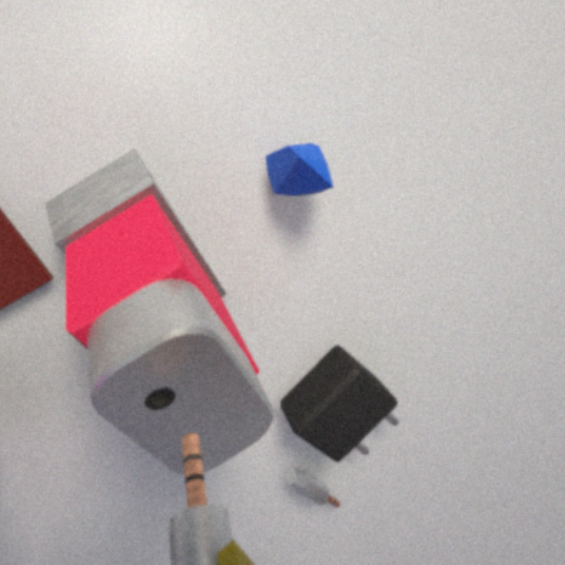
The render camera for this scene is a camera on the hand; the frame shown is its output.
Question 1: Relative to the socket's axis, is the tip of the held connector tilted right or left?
right
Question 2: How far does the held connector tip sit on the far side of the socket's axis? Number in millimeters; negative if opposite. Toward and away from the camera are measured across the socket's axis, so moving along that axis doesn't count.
2.5
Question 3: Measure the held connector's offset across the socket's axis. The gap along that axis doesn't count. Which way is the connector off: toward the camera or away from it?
Away from the camera, 2.5 mm.
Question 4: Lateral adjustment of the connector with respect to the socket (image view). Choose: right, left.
Left
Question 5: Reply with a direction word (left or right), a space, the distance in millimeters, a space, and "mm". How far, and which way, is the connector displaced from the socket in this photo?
right 3.9 mm
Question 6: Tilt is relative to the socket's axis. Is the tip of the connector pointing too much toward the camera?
Yes
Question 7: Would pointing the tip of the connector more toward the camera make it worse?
Yes
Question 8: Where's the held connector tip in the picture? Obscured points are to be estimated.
[190, 436]
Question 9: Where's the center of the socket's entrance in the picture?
[160, 398]
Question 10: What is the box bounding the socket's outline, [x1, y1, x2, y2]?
[150, 391, 169, 405]
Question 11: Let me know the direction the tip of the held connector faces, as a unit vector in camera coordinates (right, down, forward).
[-0.15, -0.55, 0.82]
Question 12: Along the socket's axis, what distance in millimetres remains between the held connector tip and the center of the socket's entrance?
8.6 mm
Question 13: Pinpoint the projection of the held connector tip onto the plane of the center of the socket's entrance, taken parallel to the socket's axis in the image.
[179, 400]
